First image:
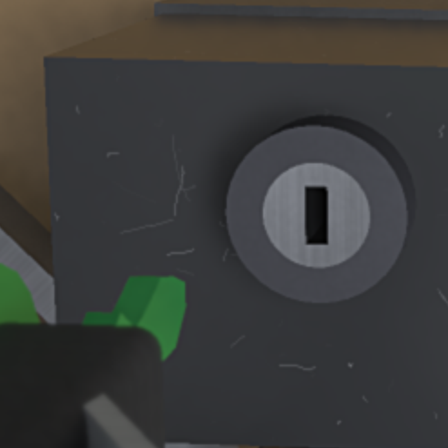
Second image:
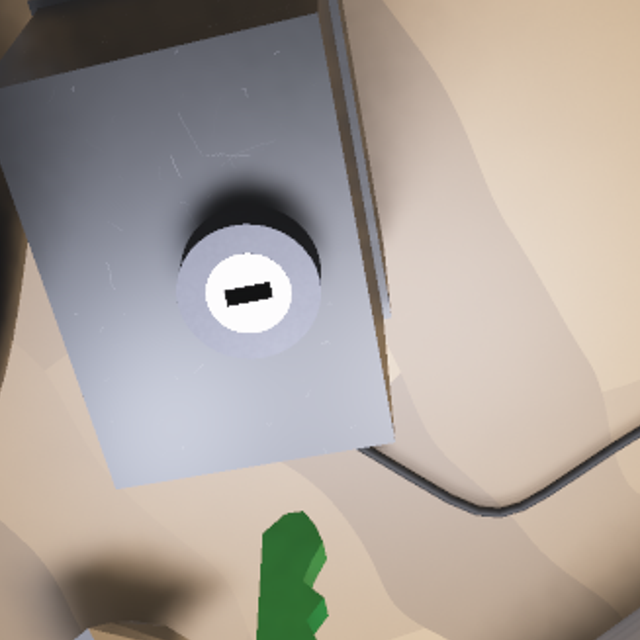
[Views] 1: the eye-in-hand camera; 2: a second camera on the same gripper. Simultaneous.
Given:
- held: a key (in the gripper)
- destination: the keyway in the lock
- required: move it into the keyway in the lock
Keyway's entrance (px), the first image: (316, 215)
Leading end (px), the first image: (170, 294)
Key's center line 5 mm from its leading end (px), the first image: (151, 312)
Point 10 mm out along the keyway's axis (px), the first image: (298, 236)
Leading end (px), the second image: (296, 521)
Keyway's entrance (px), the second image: (248, 294)
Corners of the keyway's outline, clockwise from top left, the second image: (223, 290), (269, 280), (273, 297), (227, 307)
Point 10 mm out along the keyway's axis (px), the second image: (245, 324)
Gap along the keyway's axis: 59.7 mm
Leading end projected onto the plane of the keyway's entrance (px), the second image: (301, 286)
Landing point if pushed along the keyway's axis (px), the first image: (319, 149)
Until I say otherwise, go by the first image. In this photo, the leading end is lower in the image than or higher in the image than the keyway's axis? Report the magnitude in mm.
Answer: Higher, 8.0 mm
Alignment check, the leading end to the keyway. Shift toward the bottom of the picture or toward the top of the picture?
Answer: Down
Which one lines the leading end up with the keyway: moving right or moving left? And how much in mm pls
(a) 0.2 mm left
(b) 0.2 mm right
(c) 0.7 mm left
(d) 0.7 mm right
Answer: c
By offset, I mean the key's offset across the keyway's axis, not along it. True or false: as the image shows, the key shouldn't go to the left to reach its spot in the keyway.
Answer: False
